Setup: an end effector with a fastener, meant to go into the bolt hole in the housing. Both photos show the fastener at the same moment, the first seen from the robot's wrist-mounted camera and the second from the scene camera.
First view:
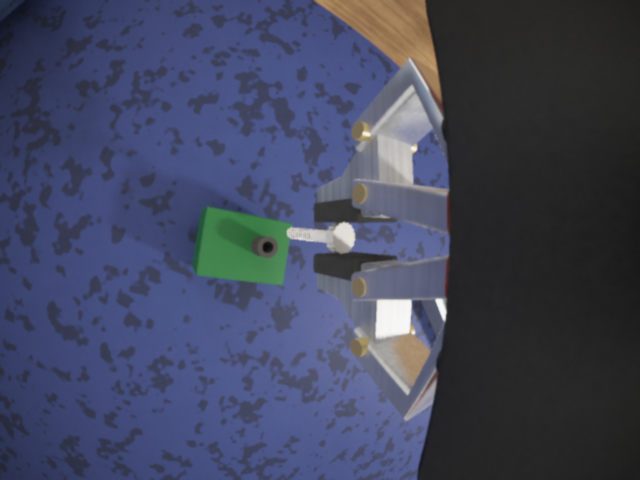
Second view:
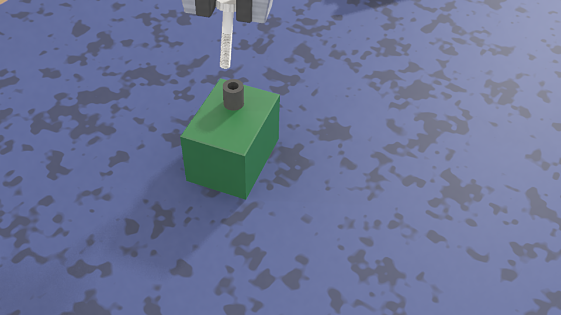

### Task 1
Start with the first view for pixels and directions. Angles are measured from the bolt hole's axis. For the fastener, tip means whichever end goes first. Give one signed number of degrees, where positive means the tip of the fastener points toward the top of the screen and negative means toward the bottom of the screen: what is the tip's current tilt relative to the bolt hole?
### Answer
2
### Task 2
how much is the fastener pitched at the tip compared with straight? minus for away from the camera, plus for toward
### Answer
+12°
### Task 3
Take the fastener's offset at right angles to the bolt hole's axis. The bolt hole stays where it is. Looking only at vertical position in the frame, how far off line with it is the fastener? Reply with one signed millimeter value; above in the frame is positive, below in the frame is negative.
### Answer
+6.1 mm
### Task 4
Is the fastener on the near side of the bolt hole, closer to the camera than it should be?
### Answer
No
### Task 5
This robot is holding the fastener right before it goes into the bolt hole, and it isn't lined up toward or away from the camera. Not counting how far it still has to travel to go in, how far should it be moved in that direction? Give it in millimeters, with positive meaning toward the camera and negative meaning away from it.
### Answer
+7.9 mm
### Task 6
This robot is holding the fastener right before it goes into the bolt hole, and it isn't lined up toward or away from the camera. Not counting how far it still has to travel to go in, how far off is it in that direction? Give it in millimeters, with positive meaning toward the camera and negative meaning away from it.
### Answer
-7.9 mm
